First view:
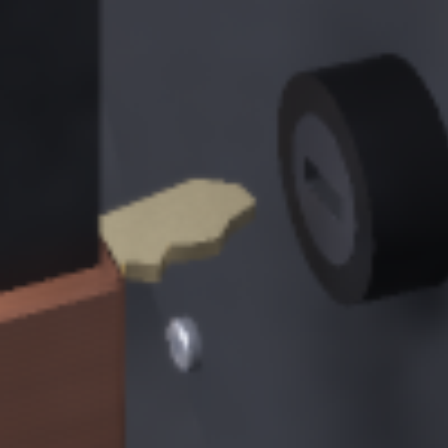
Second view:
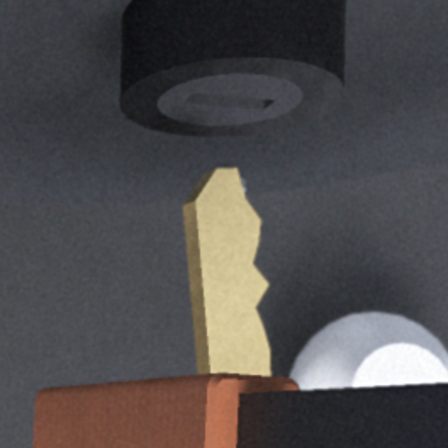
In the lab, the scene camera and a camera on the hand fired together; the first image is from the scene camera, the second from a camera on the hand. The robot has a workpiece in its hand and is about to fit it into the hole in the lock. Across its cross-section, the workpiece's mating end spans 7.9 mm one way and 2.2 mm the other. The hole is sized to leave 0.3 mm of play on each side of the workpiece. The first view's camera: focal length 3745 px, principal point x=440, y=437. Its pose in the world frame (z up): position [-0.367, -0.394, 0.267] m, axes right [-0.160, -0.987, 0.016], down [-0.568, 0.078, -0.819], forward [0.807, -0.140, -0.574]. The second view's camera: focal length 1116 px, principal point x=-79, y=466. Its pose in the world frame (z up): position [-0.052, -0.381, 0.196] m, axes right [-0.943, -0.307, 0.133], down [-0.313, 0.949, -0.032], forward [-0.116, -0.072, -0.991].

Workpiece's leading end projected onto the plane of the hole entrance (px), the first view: x=320, y=185
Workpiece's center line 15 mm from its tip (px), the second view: x=233, y=323
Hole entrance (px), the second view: x=228, y=101
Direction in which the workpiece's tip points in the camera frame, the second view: [-0.10, -0.99, -0.06]
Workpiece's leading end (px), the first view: x=248, y=202
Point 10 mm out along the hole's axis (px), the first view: x=220, y=213
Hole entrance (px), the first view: x=324, y=189
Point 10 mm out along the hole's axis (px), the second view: x=226, y=201
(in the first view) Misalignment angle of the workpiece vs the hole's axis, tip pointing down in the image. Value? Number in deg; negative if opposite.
-8.4
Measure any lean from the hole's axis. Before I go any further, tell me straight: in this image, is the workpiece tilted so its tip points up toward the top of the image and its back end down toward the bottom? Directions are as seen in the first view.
Yes
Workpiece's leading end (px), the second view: x=220, y=171
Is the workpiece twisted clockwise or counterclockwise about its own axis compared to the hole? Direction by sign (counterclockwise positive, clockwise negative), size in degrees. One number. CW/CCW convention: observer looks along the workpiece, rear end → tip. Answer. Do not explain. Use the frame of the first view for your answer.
-12.9
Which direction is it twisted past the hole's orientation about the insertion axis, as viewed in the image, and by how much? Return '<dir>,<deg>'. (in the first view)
clockwise,12.9
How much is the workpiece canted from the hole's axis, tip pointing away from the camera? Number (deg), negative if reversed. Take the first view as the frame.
+4.8
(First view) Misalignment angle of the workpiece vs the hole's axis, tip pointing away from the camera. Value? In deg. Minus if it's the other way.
+4.8
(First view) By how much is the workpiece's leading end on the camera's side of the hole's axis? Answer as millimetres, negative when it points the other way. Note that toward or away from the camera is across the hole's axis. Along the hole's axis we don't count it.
-1
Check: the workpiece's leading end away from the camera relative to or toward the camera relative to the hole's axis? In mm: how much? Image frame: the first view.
Away, 1 mm
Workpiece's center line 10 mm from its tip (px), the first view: x=151, y=241
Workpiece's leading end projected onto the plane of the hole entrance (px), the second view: x=222, y=100
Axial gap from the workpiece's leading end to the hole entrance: 7 mm
